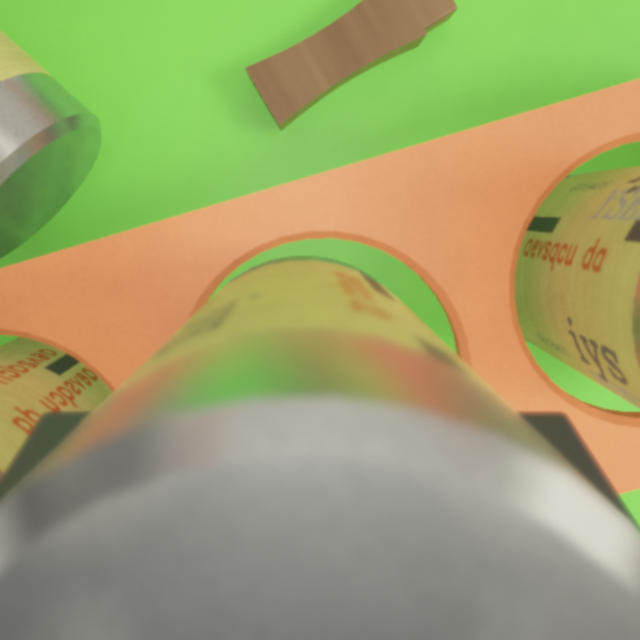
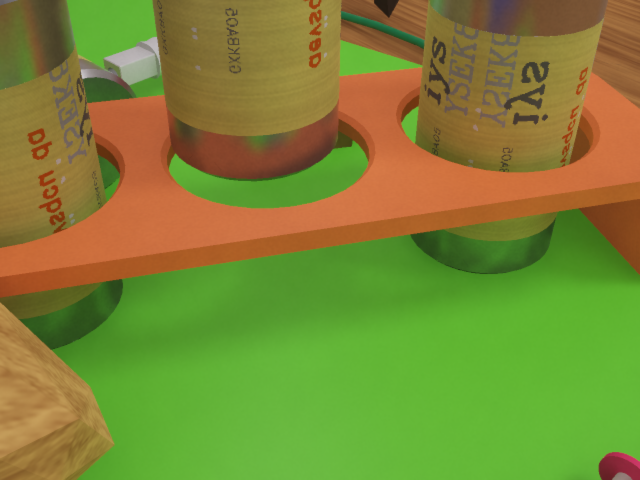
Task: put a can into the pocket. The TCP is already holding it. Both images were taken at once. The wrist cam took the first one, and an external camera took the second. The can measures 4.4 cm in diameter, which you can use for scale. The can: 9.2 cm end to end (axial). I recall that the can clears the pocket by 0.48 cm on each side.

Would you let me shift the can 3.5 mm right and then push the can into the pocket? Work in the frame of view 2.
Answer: Yes. It's already straight, so go ahead.
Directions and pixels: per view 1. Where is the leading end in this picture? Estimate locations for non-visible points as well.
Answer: (304,370)
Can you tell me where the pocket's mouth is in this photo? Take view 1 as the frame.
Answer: (323,378)
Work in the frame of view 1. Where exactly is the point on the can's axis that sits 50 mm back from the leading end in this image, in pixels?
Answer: (304,483)
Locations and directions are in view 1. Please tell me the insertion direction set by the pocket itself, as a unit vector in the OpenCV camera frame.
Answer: [0.00, -0.13, 0.99]
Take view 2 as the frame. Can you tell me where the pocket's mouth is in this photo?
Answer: (268,147)
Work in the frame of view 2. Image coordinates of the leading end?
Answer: (255,140)
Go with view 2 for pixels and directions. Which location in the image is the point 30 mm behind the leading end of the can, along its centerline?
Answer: (249,31)
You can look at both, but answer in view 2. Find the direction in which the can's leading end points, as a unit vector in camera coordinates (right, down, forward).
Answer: [-0.01, 0.80, 0.61]
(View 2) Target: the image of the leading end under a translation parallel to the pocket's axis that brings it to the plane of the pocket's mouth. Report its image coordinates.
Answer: (255,143)
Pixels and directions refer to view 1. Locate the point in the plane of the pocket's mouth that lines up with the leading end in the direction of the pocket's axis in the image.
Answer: (304,369)
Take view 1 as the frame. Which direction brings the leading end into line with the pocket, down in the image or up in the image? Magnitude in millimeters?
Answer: down, 1.9 mm
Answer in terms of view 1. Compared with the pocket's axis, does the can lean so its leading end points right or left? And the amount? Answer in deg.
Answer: 0.0°
